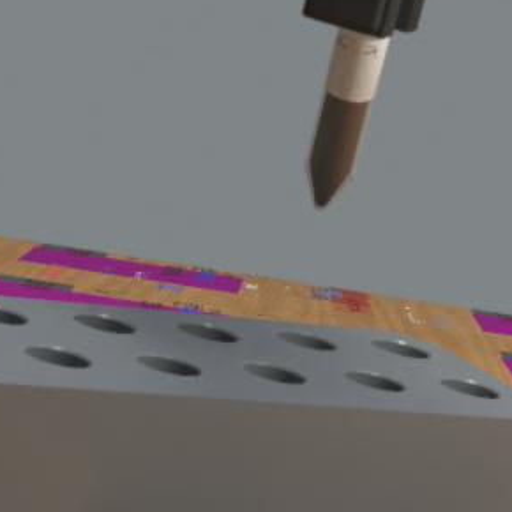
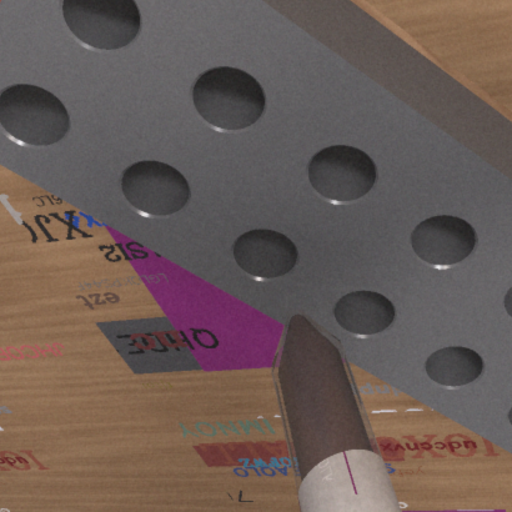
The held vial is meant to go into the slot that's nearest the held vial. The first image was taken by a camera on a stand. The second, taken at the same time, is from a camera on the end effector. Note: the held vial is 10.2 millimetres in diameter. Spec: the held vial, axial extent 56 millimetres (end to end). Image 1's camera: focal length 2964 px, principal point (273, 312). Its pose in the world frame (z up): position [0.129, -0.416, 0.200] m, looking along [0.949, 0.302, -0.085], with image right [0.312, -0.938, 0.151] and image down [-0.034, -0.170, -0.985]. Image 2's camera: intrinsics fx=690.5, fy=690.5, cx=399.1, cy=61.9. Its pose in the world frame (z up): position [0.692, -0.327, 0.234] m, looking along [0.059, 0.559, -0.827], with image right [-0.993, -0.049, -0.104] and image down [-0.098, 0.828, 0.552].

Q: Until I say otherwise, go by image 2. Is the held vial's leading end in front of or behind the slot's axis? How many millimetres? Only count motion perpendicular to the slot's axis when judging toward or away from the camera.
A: 1.0 mm behind

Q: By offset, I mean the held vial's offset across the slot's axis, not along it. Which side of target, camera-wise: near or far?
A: Far.

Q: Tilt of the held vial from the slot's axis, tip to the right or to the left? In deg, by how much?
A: 18° left

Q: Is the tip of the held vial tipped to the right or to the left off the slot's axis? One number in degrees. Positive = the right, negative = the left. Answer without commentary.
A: -18

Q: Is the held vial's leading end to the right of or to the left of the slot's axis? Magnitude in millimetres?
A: 4.1 mm left

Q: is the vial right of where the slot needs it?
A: no

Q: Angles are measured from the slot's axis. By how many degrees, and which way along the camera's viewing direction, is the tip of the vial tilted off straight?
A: 7° away from the camera
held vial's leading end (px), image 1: (319, 207)
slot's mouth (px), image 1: (273, 372)
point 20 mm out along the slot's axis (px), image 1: (297, 280)
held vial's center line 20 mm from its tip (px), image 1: (340, 123)
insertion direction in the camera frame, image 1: [-0.24, 0.95, 0.22]
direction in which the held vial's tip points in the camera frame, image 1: [-0.20, 0.83, 0.53]
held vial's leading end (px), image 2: (295, 316)
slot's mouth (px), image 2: (341, 175)
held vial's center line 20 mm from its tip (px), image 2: (326, 426)
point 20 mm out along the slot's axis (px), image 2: (332, 245)
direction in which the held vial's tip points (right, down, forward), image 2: [-0.32, -0.36, 0.88]
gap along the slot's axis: 35.1 mm
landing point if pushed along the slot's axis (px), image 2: (320, 176)
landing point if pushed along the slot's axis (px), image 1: (278, 368)
